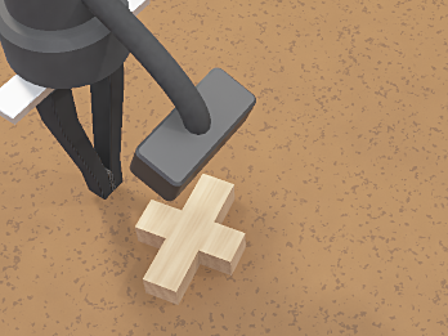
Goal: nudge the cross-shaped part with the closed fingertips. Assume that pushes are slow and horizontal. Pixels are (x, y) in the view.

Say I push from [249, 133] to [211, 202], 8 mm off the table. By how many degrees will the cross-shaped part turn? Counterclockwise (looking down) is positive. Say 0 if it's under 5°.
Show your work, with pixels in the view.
In the view, it goes mostly down.
The center of mass is at [191, 237].
The push's line passes through the center of mass.
Pushing down, through the center of mass, slides it with almost no turn.
Answer: 0
